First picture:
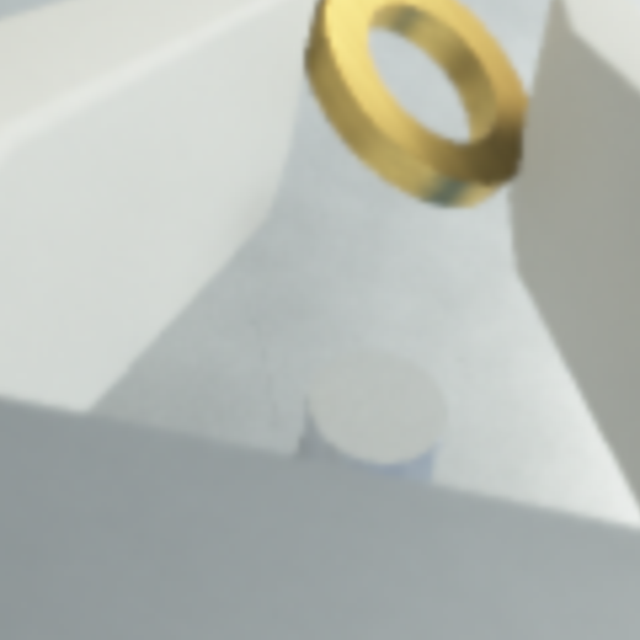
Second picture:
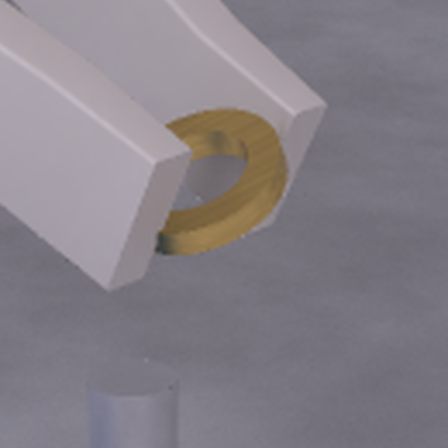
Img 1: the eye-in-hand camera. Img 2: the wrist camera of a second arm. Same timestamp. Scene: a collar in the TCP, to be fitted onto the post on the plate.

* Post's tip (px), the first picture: (378, 404)
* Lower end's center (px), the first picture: (405, 96)
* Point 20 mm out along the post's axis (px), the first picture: (410, 272)
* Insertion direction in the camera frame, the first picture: [-0.16, 0.80, 0.58]
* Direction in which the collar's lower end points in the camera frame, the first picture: [-0.61, 0.60, 0.53]
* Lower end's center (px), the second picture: (204, 192)
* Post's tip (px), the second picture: (132, 377)
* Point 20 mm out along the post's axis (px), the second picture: (129, 258)
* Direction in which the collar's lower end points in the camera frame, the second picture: [0.31, 0.57, 0.76]
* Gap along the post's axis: 32.0 mm
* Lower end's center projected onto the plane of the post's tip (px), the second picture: (203, 389)
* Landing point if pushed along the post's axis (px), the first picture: (356, 314)
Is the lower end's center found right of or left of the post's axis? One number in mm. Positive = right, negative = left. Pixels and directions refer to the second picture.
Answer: 11.4
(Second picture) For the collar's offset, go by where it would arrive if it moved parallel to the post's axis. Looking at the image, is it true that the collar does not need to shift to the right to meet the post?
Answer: Yes
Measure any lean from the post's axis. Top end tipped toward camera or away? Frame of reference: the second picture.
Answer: toward
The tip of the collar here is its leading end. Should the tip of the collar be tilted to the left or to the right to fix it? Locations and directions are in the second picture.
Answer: The tip should be tilted to the left.
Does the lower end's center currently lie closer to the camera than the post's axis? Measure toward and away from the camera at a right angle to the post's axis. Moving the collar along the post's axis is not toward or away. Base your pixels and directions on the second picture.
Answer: Yes
